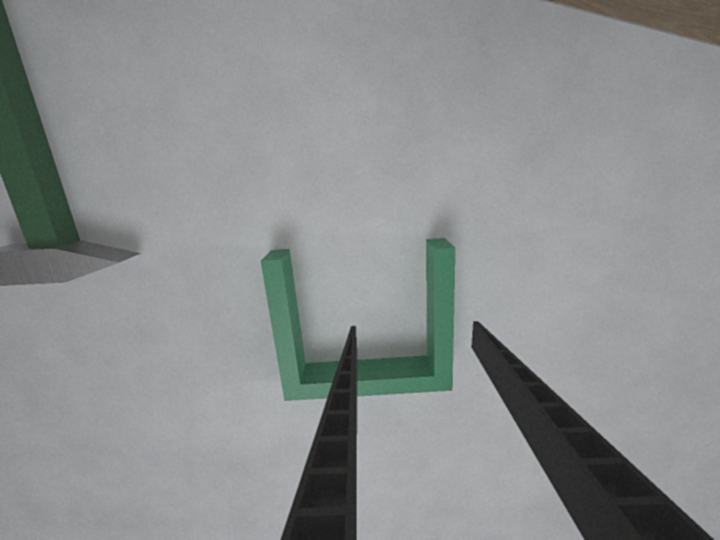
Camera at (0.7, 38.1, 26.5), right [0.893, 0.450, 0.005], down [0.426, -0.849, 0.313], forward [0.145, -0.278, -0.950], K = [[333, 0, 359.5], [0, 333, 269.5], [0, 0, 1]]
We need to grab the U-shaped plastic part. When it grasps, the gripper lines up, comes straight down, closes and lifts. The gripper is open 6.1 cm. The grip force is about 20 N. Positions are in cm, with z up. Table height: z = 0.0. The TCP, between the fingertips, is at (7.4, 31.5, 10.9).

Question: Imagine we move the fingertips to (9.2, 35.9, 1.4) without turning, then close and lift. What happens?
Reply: It's held firmly, and lifts cleanly.

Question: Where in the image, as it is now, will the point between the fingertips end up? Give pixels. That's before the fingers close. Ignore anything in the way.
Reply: (443, 239)

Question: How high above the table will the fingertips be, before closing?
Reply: 1.4 cm

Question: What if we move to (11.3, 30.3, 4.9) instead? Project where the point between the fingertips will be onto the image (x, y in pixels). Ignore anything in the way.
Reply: (439, 329)

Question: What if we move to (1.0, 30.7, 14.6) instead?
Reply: (282, 336)

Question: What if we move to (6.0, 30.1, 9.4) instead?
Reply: (377, 334)

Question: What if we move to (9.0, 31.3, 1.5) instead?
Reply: (411, 287)

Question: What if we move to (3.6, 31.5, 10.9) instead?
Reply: (351, 307)

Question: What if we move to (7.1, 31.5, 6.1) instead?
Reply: (398, 298)

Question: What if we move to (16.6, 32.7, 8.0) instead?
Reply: (540, 356)

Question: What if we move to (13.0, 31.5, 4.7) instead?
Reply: (467, 324)
